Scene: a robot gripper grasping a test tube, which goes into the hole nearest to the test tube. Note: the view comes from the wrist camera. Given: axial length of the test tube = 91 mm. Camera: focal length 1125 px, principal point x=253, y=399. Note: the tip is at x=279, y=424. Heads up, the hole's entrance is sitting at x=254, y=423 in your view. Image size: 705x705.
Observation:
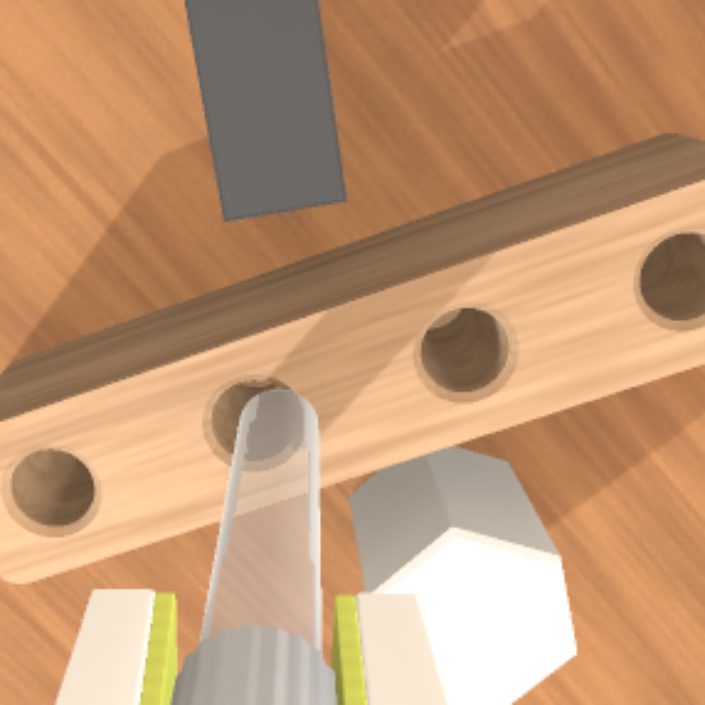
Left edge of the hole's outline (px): x=210, y=424
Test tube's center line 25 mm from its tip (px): x=273, y=485
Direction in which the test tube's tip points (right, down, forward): [0.05, -0.32, 0.95]
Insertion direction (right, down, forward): [0.01, -0.32, 0.95]
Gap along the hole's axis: 0.4 mm
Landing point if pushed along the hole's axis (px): x=278, y=423
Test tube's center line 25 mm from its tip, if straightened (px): x=281, y=485

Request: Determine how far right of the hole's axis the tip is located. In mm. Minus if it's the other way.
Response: 4.0

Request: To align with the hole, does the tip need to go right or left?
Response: Left

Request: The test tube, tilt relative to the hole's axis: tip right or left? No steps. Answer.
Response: Right

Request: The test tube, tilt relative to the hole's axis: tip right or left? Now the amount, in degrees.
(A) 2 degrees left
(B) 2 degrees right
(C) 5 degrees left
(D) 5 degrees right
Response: B
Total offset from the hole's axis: 4.0 mm
